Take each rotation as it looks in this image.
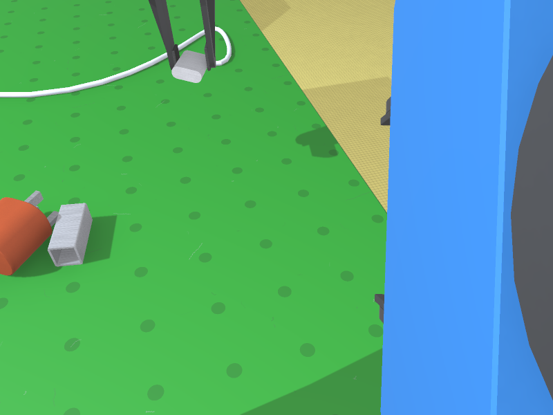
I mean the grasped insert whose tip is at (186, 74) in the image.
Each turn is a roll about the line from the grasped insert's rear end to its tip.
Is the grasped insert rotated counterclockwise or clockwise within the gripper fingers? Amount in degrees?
Clockwise, 17 degrees
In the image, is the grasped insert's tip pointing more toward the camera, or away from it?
Toward
